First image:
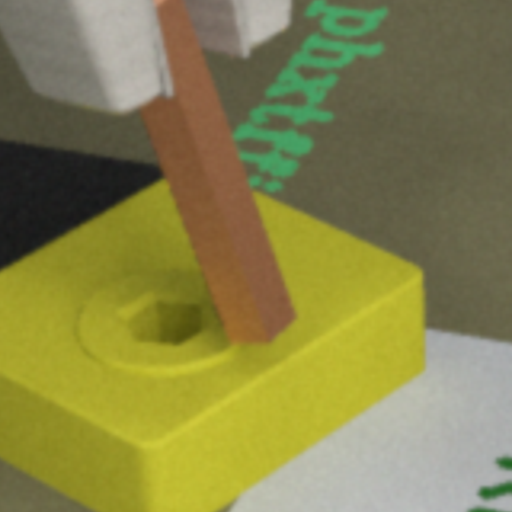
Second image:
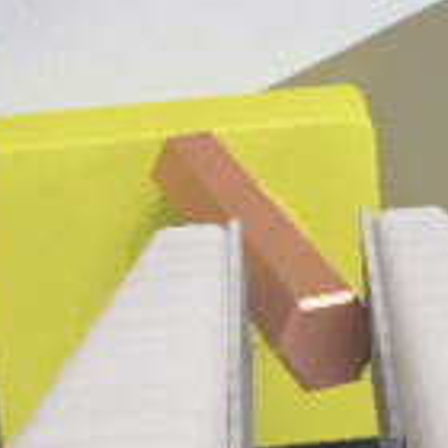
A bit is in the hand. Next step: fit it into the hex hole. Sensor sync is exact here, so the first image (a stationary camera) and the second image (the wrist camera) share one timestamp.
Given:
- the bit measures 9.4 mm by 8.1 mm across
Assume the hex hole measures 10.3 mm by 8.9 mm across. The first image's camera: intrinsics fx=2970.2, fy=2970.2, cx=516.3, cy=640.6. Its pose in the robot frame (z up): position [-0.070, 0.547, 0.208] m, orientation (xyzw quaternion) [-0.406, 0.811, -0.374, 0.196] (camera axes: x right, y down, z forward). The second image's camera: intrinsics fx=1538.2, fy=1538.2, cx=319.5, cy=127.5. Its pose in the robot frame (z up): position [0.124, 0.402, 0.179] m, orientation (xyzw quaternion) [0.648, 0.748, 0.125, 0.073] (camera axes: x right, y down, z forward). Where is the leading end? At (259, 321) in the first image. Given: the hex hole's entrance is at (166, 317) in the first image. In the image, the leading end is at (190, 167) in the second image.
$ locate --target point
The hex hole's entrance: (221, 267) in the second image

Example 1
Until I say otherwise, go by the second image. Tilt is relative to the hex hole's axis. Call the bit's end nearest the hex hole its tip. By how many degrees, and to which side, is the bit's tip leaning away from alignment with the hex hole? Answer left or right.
15 degrees, left

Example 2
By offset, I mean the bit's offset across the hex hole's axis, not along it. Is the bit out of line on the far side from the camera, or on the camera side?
On the camera side, 13 mm.

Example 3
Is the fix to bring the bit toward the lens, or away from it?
Away from the lens, 13 mm.
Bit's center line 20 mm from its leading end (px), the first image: (211, 192)
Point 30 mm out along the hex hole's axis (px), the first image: (141, 89)
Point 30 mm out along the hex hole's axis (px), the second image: (218, 383)
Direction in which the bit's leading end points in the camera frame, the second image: [-0.31, -0.27, 0.91]
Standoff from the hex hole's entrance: 4 mm
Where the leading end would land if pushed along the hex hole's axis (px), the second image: (191, 156)
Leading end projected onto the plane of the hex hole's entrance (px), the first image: (262, 351)
